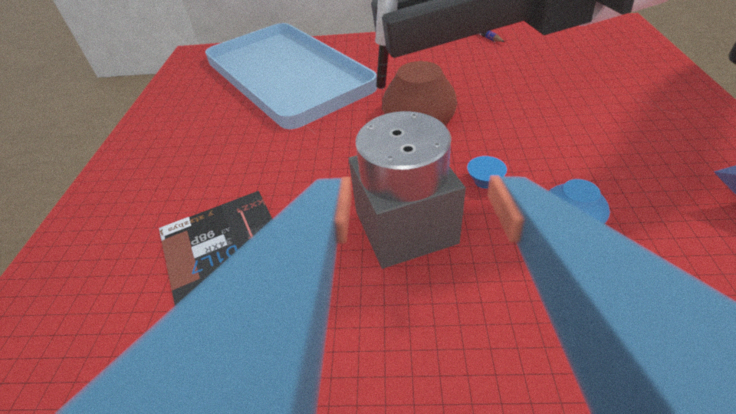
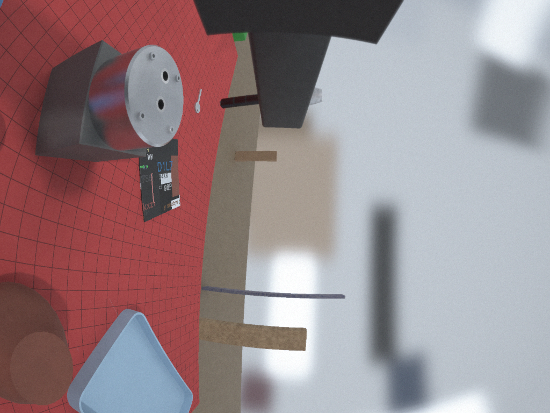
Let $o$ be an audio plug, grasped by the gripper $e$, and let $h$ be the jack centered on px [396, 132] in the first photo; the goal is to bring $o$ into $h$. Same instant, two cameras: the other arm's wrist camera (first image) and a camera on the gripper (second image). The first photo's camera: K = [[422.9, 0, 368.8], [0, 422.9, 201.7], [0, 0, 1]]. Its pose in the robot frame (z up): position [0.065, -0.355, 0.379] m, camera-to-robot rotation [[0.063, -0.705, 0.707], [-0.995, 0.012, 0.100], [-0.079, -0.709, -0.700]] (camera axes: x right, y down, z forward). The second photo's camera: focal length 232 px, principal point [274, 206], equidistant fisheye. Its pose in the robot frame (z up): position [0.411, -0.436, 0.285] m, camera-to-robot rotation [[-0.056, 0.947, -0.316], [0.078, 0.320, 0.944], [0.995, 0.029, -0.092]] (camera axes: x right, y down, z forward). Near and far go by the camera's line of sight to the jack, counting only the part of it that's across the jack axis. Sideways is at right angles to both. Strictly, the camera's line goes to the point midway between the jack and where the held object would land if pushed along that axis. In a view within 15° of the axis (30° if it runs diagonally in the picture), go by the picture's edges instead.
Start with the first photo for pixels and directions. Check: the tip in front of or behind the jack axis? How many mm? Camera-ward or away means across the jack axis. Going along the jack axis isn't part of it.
in front, 2.4 mm

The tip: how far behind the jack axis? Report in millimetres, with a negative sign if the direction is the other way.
-2.4

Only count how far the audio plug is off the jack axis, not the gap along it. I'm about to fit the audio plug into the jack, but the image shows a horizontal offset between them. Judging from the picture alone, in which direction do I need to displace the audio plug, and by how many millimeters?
Right, 9.4 mm.

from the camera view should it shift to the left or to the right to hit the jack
to the right

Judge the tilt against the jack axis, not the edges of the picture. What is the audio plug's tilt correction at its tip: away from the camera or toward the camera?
The tip needs 2° away from the camera.

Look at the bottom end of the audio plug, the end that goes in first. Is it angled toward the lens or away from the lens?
toward

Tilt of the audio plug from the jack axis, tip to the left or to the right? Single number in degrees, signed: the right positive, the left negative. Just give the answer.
-8

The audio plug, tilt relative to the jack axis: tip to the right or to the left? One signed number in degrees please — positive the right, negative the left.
-8
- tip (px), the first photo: [380, 87]
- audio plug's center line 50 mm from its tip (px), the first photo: [387, 7]
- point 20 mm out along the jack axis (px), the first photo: [395, 108]
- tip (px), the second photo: [221, 103]
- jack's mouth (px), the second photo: [160, 104]
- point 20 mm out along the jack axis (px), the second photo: [188, 100]
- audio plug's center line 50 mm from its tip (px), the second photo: [303, 95]
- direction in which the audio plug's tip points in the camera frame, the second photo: [-0.97, -0.03, 0.23]
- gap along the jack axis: 38.2 mm
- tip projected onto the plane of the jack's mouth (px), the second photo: [168, 110]
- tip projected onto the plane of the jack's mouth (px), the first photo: [383, 135]
